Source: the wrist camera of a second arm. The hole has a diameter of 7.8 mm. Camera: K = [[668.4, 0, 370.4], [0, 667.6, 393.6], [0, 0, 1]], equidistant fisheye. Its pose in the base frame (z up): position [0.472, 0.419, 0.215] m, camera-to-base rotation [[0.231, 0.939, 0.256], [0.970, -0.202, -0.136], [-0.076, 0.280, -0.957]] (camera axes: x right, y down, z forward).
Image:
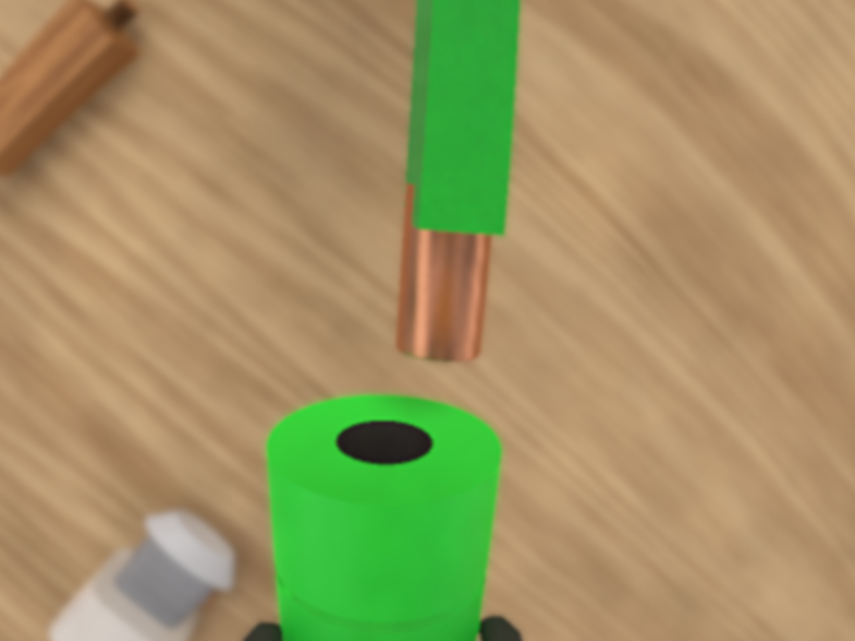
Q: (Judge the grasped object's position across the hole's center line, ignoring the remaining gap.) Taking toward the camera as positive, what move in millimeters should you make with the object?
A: 2.2 mm
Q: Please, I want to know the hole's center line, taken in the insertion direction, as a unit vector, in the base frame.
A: [0.96, -0.25, -0.12]
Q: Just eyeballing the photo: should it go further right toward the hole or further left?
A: It should go further left.
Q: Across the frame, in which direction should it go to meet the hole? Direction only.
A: left
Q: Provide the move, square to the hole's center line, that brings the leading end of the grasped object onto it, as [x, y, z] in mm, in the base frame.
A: [-0.7, -3.8, 2.2]
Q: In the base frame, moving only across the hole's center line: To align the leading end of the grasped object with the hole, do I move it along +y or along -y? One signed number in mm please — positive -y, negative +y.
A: +3.8
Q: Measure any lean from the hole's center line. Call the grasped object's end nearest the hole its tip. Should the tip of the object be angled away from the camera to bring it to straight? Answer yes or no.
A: yes
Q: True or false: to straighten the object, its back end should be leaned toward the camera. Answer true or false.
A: true
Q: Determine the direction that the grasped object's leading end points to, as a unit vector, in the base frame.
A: [0.96, -0.29, -0.02]
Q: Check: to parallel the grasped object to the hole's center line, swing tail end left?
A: Yes
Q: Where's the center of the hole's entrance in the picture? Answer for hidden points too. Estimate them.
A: x=384, y=441
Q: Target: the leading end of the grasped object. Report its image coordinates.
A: x=437, y=351
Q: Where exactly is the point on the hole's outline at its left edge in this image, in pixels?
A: x=335, y=438
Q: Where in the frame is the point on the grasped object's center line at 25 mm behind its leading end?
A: x=460, y=29
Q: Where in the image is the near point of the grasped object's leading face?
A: x=439, y=362
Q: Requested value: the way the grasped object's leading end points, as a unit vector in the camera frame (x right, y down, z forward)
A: [-0.06, 0.95, 0.31]
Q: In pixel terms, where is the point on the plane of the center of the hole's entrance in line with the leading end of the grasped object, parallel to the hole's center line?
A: x=433, y=430
